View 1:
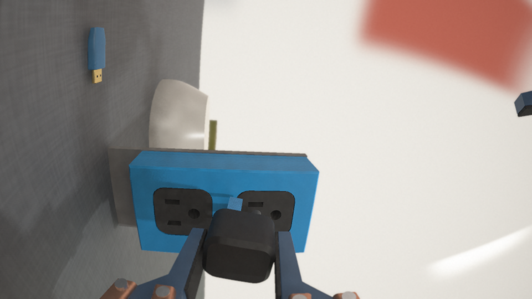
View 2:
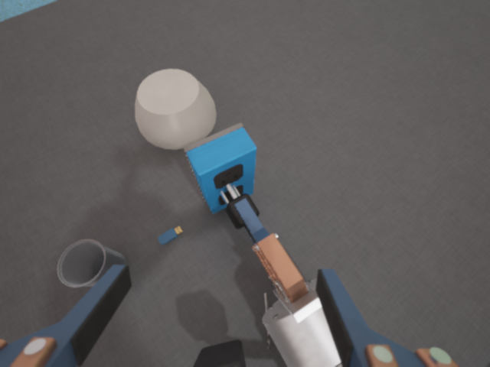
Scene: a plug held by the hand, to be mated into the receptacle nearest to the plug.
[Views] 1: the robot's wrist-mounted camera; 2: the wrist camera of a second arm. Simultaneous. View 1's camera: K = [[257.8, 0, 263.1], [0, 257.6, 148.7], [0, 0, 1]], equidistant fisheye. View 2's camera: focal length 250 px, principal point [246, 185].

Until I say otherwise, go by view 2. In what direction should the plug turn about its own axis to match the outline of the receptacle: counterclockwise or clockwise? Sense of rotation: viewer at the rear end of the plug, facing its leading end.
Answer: Counterclockwise
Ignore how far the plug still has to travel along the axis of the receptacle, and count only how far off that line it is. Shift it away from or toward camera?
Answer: Toward
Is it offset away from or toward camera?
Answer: Away
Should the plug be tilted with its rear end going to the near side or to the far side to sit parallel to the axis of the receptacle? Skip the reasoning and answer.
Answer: Near side
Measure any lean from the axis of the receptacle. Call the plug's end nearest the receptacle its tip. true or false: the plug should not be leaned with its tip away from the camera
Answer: false
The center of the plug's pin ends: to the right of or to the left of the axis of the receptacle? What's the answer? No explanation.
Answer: Left
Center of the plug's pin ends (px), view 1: [244, 211]
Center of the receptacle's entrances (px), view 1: [264, 215]
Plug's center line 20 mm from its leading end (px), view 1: [241, 235]
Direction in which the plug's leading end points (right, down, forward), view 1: [0.01, -0.32, 0.95]
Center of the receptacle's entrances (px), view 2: [228, 177]
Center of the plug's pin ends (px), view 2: [227, 186]
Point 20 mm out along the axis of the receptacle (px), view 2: [239, 195]
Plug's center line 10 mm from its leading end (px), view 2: [232, 195]
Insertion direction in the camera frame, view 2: [-0.48, -0.79, 0.37]
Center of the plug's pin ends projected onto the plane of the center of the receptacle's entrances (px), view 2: [225, 184]
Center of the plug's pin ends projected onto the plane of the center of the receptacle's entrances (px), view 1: [244, 208]
